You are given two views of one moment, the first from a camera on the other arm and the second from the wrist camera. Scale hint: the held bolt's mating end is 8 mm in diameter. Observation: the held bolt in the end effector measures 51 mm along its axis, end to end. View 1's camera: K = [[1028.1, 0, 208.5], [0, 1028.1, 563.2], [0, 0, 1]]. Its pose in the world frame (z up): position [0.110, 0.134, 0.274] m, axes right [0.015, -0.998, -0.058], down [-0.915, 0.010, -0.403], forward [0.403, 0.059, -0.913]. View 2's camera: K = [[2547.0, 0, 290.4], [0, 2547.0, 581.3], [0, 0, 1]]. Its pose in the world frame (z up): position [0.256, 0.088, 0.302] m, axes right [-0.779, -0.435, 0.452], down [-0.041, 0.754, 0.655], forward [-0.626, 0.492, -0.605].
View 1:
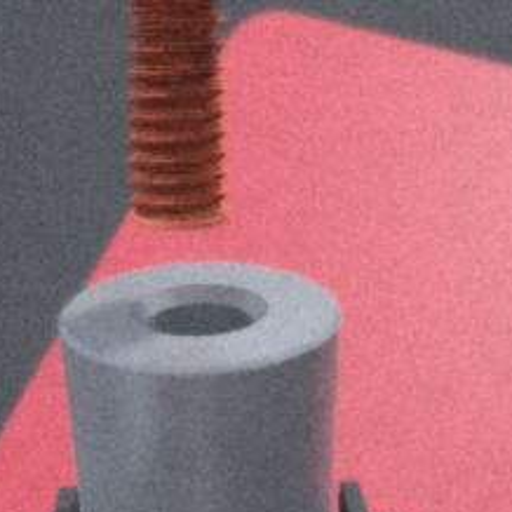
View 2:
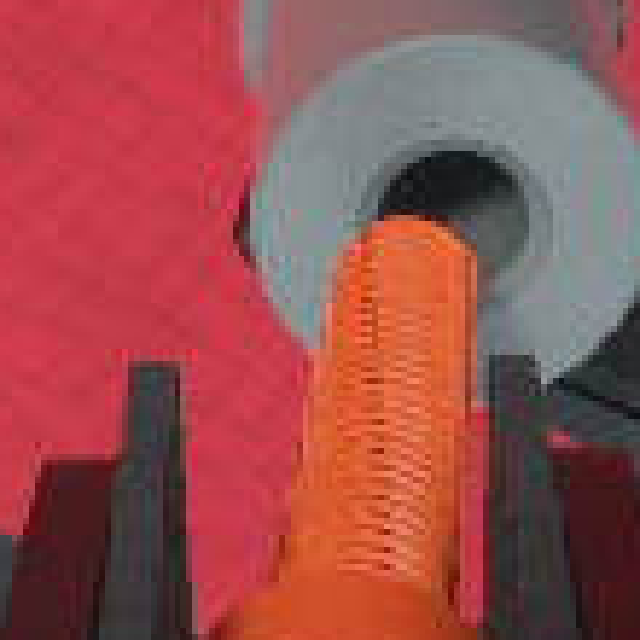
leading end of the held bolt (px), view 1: [179, 220]
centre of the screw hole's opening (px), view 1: [199, 308]
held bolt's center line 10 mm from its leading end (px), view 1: [176, 79]
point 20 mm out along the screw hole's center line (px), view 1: [188, 27]
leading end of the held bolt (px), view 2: [406, 283]
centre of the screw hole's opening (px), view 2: [453, 231]
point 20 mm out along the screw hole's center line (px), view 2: [473, 402]
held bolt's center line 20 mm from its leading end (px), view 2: [383, 444]
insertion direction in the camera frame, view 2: [0.00, -0.53, 0.85]
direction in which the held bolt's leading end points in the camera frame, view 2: [0.09, -0.48, 0.87]
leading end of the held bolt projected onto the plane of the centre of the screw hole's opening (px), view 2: [402, 234]
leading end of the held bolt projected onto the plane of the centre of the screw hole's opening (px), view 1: [183, 297]

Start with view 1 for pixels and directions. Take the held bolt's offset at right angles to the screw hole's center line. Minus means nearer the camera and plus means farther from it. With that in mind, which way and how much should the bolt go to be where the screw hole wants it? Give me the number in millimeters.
-3 mm

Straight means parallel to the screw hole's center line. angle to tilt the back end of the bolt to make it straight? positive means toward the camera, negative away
+5.9°

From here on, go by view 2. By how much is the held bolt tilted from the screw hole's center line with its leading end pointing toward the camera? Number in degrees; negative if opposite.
-4.1

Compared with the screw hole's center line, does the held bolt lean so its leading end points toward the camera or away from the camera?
away
